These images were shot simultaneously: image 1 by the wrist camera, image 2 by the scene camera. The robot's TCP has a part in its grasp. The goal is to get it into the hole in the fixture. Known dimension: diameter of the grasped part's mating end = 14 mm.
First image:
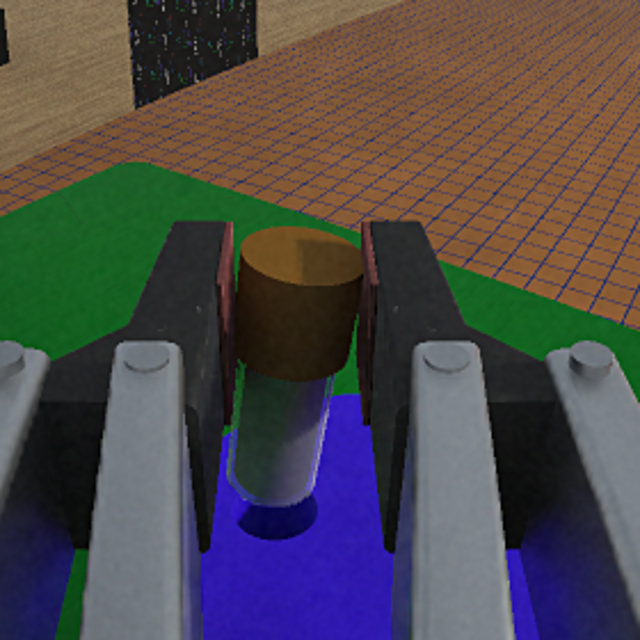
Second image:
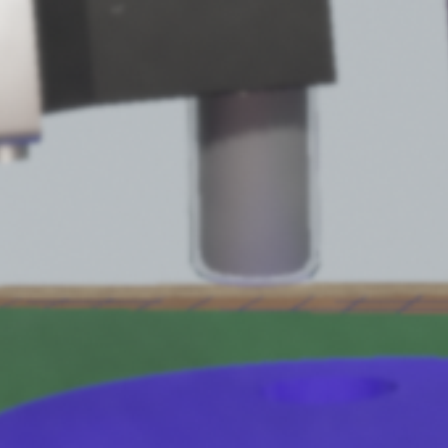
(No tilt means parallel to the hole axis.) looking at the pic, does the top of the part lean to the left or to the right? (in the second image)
right
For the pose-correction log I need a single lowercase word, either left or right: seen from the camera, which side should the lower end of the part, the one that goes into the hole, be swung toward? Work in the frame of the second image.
right
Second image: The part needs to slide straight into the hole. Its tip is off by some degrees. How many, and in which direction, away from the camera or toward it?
7 degrees, away from the camera.
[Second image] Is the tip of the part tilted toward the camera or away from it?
away
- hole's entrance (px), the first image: [274, 508]
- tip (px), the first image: [270, 480]
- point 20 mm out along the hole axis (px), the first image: [272, 421]
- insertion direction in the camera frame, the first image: [0.00, 0.85, 0.52]
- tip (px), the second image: [255, 272]
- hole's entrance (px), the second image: [327, 389]
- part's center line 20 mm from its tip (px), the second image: [251, 94]
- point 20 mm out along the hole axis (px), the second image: [312, 208]
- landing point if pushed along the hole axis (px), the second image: [265, 394]
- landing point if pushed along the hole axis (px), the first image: [271, 537]
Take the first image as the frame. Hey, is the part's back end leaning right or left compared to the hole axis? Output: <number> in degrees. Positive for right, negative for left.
7
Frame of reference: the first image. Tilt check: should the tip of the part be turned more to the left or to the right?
right
